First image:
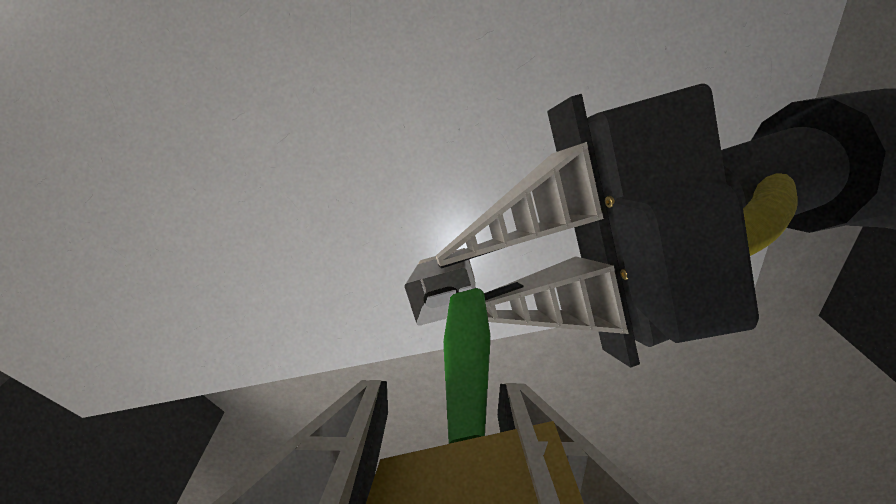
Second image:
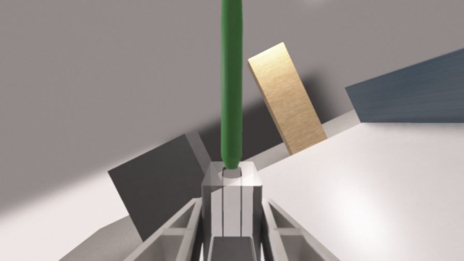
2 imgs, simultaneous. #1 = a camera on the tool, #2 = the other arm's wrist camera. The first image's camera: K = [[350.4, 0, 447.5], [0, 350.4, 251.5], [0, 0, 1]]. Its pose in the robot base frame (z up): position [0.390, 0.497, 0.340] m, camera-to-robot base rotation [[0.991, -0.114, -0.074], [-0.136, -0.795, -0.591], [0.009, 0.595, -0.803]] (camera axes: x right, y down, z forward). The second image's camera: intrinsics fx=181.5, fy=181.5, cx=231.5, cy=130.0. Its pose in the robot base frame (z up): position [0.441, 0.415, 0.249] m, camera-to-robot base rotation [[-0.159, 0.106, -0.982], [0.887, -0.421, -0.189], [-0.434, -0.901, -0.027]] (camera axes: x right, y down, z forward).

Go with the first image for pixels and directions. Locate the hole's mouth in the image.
(441, 297)
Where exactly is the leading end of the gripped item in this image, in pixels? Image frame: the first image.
(466, 294)
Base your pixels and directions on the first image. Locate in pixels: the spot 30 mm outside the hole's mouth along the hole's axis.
(434, 325)
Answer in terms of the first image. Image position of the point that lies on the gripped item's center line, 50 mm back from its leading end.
(466, 353)
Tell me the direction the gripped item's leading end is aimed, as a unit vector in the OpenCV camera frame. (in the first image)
[0.05, -0.18, 0.98]
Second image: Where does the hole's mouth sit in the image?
(231, 171)
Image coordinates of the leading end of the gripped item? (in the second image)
(231, 165)
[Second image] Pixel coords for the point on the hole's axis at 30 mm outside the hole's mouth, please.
(231, 92)
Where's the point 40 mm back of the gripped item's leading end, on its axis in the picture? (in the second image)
(231, 34)
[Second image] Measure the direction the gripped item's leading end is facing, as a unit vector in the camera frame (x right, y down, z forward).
[0.00, 0.99, 0.11]
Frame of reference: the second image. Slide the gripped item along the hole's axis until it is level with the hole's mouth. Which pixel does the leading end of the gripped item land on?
(231, 182)
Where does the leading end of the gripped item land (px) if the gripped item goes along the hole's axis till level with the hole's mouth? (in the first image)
(466, 290)
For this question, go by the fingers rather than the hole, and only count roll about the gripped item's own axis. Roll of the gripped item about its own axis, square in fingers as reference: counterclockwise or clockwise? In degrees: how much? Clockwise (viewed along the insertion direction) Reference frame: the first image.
Counterclockwise, 18°
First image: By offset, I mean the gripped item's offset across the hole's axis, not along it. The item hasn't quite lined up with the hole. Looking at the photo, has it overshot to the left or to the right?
It has overshot to the right.
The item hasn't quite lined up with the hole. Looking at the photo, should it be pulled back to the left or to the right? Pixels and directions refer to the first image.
It should be pulled back to the left.
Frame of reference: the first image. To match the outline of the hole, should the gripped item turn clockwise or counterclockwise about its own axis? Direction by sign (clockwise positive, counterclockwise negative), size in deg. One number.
0
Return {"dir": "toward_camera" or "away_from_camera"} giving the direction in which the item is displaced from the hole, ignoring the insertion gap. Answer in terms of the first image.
{"dir": "toward_camera"}
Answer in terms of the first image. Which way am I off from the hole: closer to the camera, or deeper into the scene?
Closer to the camera.
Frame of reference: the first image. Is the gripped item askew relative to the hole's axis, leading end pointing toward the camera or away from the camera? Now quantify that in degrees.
0°
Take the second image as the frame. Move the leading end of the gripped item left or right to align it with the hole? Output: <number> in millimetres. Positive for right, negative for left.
0.2
